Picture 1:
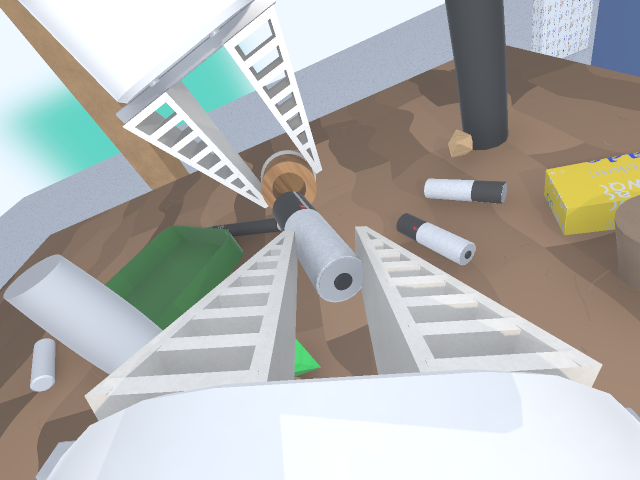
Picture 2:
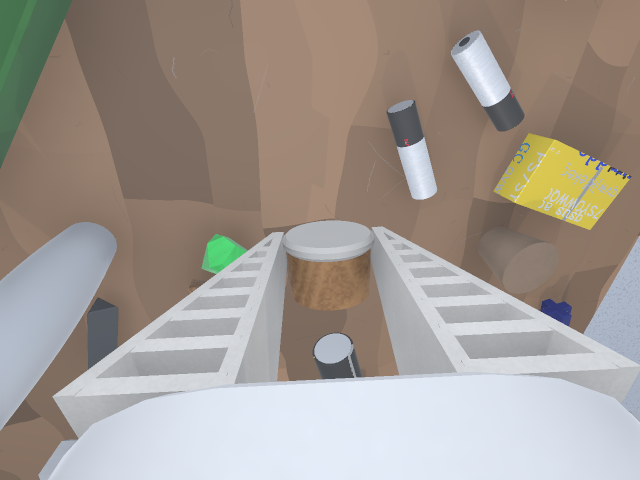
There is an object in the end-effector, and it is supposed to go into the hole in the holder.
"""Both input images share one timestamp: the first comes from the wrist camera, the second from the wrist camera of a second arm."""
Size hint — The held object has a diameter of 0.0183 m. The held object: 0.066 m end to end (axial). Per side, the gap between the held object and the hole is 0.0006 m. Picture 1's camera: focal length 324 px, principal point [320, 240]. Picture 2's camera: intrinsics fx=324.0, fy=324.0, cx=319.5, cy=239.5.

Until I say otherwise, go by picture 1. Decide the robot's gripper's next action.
Swing the object's tail end 14° left, pivoting on its tip. Then guide it straight in.
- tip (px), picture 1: [290, 208]
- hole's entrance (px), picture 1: [289, 189]
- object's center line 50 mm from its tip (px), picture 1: [326, 258]
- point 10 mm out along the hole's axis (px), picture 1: [289, 195]
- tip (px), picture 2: [332, 347]
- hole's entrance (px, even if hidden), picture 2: [330, 289]
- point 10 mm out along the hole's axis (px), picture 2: [331, 310]
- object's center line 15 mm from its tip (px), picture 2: [340, 370]
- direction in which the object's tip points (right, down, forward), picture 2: [-0.24, -0.85, -0.46]
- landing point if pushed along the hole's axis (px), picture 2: [329, 288]
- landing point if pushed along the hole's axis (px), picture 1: [289, 189]
